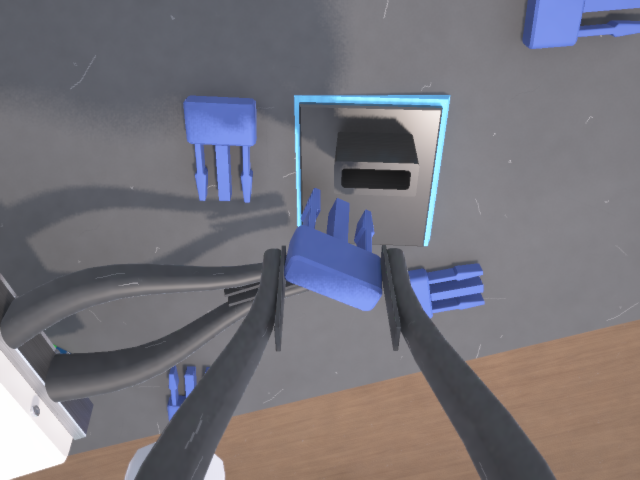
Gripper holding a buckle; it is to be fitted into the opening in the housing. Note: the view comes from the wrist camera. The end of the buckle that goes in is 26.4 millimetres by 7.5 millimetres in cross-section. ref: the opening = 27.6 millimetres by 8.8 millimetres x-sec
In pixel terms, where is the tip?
(339, 207)
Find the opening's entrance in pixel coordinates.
(375, 179)
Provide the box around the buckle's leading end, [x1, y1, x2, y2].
[306, 187, 371, 226]
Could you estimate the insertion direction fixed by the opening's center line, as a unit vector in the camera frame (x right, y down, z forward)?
[0.07, -0.56, 0.83]
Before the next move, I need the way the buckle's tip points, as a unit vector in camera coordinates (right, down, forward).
[0.07, -0.56, 0.83]
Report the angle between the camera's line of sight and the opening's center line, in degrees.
26.5°
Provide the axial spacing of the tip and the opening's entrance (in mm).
17.0 mm
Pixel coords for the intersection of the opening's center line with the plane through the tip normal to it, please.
(376, 199)
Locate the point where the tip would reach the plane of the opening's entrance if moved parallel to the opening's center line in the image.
(340, 186)
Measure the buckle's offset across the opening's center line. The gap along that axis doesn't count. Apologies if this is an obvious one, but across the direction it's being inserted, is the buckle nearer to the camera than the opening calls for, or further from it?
further
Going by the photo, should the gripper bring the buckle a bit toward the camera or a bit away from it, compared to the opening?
A bit toward the camera, 3.6 mm.
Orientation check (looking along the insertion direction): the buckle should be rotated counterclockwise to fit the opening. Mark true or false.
True
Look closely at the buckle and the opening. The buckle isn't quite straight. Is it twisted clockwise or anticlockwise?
clockwise
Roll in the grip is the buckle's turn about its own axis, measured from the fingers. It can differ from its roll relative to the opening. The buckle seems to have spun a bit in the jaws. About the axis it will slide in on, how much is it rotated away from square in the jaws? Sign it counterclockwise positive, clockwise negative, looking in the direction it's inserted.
-23.8°
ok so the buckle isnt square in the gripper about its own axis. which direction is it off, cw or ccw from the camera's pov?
cw
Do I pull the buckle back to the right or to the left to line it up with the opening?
right
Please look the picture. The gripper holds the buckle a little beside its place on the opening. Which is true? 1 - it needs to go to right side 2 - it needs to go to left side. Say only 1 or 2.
1
